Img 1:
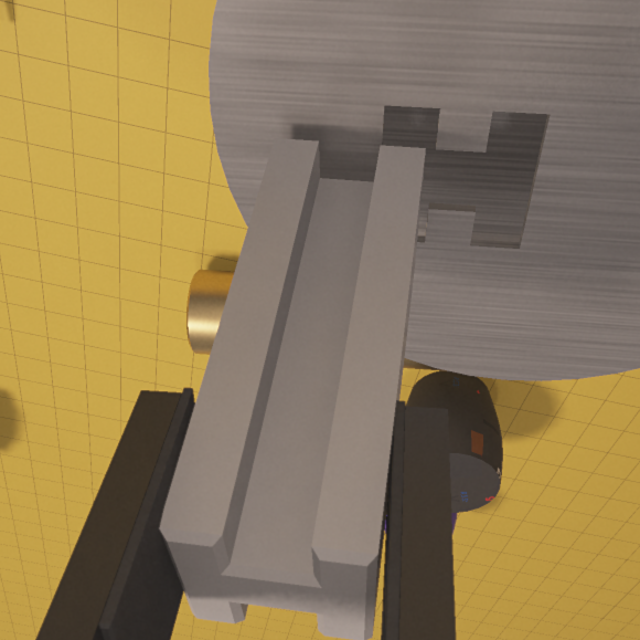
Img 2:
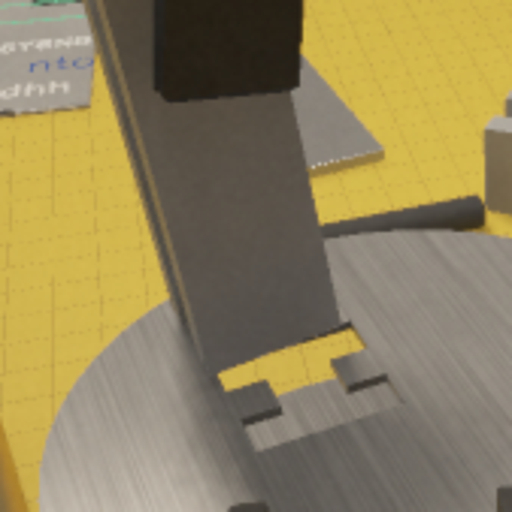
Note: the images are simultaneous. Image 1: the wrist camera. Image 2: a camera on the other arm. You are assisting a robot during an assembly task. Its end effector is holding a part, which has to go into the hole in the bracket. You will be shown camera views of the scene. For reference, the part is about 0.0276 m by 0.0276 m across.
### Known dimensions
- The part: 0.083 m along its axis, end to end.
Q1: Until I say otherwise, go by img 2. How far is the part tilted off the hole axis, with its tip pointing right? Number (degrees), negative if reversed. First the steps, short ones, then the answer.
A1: Tip at (256, 319)
30 mm back along its center line: (224, 197)
If it were straight, that would be at (240, 196)
The difference has a component of 15.8 px left
At about 5.26 px/mm, that's 15.8 / 5.26 = 3.0 mm
Its tail end leans asin(3.0 / 30) = 6° that way, so its tip points right
So: 6
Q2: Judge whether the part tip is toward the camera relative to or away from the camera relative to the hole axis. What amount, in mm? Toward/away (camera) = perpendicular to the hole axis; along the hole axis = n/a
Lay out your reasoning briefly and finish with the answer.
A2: Img 2: tip at (256, 319), hole at (306, 382)
Img 1: tip at (350, 199), hole at (456, 181)
Let g be the gap along the axis, d the offset away from img 2's camera, and s the offset to the right in img 2
s ≈ -8.5 mm
In img 2 it looks 14.0 mm out along the axis: 0.78 g + 0.63 d + 0.01 s = 14.0
In img 1 it looks -20.5 mm across the axis (right is positive): -0.93 d + 0.37 s = -20.5
Solving: g = 3.0 mm, d = 18.7 mm
So: away, 18.7 mm
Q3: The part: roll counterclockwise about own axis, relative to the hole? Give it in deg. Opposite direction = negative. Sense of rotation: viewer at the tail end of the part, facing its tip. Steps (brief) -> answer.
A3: Across its tip, its midline runs from (196, 342) to (313, 298)
Matched to the hole, that would run from (196, 341) to (313, 298)
So it's rolled about 1° counterclockwise
So: 1
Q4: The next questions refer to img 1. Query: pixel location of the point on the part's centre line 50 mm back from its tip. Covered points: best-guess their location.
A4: (310, 403)
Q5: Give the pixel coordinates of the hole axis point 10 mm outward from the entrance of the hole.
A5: (456, 212)
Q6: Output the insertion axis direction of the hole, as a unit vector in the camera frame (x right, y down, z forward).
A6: [0.11, -0.74, 0.66]
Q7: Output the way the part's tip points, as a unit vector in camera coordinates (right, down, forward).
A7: [0.15, -0.80, 0.58]
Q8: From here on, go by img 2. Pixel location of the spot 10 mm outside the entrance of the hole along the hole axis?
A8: (302, 341)
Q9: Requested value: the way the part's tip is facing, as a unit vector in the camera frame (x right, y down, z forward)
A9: [0.10, 0.86, 0.50]
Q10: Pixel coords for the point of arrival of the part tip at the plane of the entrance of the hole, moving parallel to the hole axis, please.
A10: (257, 331)
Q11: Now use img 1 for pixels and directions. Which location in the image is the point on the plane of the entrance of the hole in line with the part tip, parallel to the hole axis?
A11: (351, 191)
